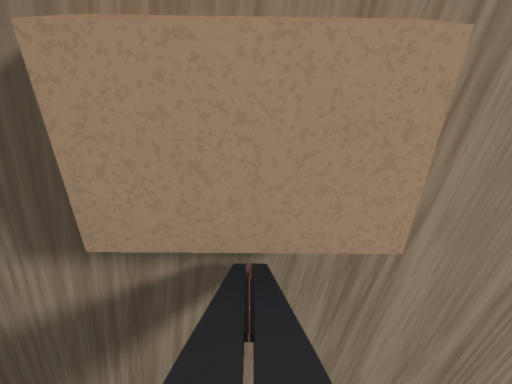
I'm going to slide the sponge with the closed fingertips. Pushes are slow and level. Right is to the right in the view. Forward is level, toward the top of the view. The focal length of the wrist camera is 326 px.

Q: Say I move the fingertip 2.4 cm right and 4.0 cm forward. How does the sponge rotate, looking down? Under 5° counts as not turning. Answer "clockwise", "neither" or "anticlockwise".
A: anticlockwise
